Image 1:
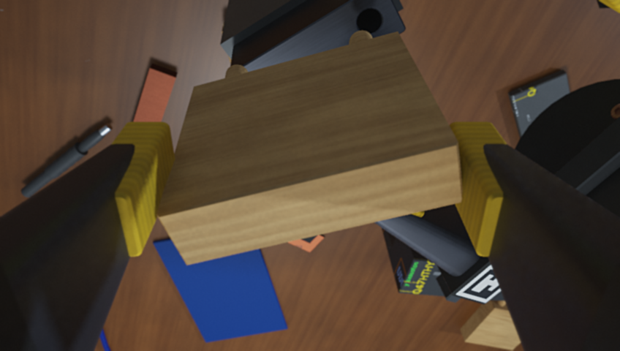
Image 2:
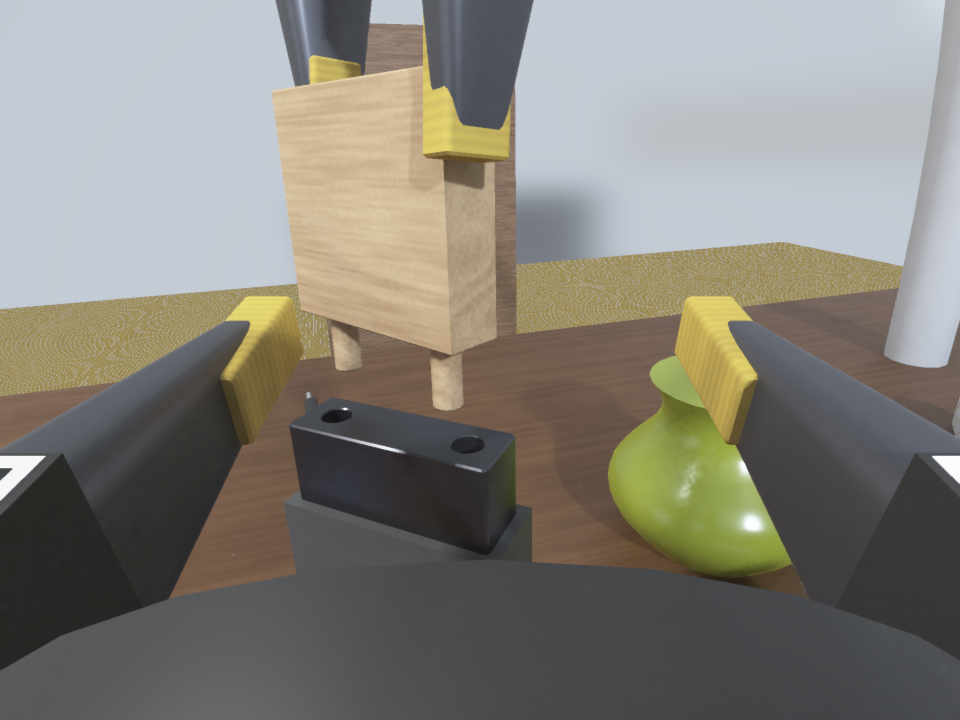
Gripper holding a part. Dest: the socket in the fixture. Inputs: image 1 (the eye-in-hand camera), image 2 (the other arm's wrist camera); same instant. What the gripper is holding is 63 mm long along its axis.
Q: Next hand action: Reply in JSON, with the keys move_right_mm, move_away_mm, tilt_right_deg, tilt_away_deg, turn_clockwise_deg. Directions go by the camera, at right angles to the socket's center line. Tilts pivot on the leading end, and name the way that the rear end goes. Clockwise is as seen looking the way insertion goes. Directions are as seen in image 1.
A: {"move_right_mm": 5.0, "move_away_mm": 3.0, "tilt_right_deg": 0, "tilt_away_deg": 1, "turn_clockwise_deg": -16}

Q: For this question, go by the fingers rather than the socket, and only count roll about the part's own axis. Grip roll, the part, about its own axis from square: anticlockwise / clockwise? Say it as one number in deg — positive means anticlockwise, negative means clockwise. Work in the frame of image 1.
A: 14.7
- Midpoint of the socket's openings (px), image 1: [315, 53]
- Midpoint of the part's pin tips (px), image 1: [298, 58]
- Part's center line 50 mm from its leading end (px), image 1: [308, 165]
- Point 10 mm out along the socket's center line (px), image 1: [318, 68]
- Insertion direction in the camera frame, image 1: [-0.07, -0.60, 0.80]
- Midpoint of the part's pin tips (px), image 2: [394, 385]
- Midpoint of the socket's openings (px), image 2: [398, 428]
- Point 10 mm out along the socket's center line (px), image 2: [394, 387]
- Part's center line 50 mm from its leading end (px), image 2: [375, 152]
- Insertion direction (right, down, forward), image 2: [0.02, 0.94, 0.35]
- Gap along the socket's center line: 8 mm
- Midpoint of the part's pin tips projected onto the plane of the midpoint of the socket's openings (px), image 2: [397, 416]
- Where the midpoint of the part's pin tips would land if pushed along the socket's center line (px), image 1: [296, 46]
